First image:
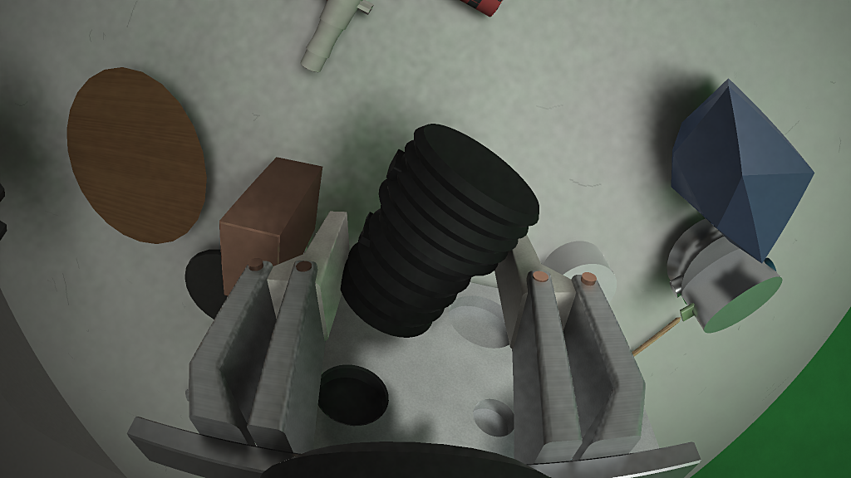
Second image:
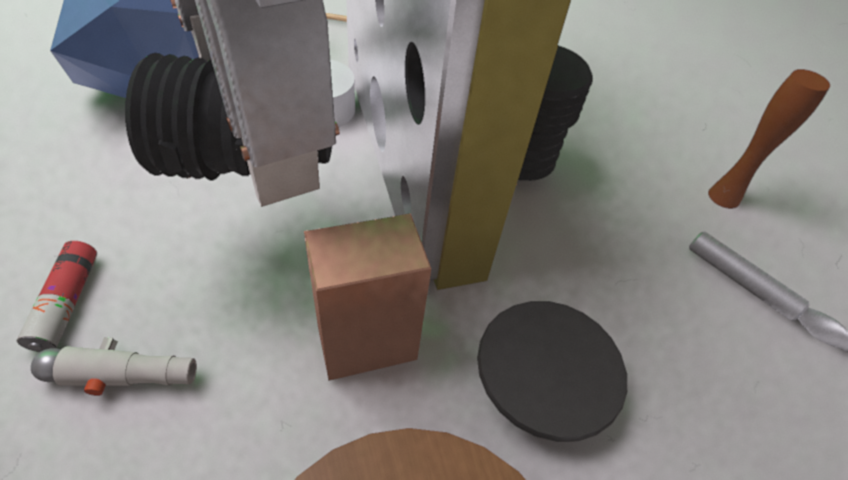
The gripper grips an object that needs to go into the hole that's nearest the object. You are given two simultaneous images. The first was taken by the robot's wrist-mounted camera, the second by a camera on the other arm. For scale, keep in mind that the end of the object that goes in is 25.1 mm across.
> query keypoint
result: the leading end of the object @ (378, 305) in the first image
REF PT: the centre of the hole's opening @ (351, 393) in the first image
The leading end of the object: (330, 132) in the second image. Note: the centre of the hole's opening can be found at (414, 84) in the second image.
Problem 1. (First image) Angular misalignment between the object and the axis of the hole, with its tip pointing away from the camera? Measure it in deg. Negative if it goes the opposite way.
1
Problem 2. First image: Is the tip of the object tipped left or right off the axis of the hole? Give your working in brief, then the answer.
Tip at (378, 305)
50 mm back along its center line: (449, 211)
If it were straight, that would be at (408, 192)
The difference has a component of 44.6 px right
At about 3.11 px/mm, that's 44.6 / 3.11 = 14.3 mm
Its rear end leans asin(14.3 / 50) = 17° that way, so its tip points left
Answer: Left
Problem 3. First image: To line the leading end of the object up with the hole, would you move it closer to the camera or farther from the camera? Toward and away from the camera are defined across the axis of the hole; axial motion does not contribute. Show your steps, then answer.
The first image: tip at (378, 305), hole at (351, 393)
The second image: tip at (330, 132), hole at (414, 84)
Let g be the gap along the axis, d the offset away from the first image's camera, and s the offset to the right in the first image
s ≈ 1.1 mm
In the first image it looks 35.7 mm out along the axis: 0.57 g + 0.82 d = 35.7
In the second image it looks 35.1 mm out along the axis: 0.97 g + 0.15 d + 0.19 s = 35.1
Solving: g = 32.8 mm, d = 20.8 mm
Answer: Closer
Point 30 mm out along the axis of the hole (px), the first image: (363, 347)
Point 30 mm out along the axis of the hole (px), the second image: (335, 91)
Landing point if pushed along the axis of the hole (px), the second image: (409, 123)
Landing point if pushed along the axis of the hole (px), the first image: (364, 357)
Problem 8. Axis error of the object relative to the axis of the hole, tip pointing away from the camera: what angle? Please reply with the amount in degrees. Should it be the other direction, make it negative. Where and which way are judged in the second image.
-12
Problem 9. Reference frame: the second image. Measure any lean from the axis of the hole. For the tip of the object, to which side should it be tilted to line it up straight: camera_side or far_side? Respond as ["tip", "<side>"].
["tip", "far_side"]
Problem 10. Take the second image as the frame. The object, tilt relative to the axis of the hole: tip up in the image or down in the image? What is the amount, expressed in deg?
11° down
